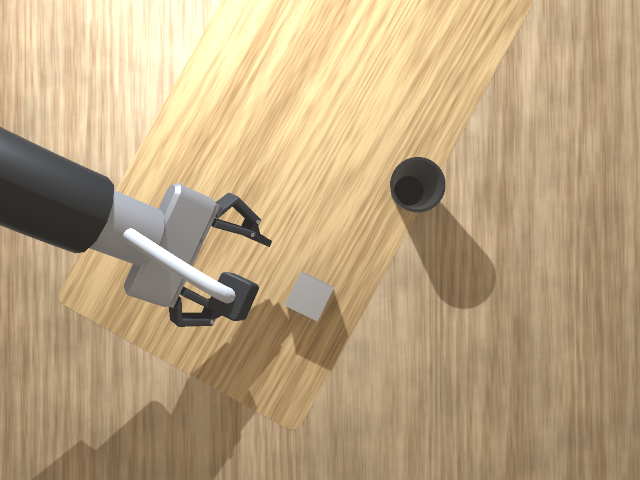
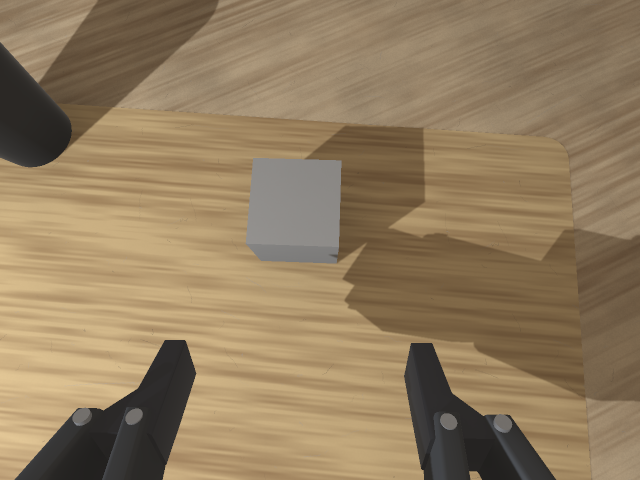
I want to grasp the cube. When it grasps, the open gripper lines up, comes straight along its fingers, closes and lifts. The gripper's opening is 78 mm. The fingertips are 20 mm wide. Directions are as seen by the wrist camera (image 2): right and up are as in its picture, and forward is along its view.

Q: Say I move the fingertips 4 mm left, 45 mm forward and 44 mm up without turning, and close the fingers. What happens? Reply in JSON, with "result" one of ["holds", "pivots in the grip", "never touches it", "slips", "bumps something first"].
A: {"result": "holds"}

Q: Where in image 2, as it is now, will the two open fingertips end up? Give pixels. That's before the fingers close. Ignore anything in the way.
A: [215, 237] and [378, 239]

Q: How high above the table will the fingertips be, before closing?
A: 34 mm

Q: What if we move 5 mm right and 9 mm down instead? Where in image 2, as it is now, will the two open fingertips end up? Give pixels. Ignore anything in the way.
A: [205, 383] and [421, 386]

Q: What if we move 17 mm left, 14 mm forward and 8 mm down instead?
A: [158, 368] and [355, 371]

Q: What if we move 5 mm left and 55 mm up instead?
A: [177, 207] and [392, 208]

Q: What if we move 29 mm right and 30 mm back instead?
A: [259, 389] and [534, 393]

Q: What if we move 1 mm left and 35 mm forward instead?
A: [216, 334] and [388, 336]

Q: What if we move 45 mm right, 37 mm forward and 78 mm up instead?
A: [315, 161] and [487, 162]

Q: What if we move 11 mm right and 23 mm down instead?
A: [220, 421] and [436, 425]
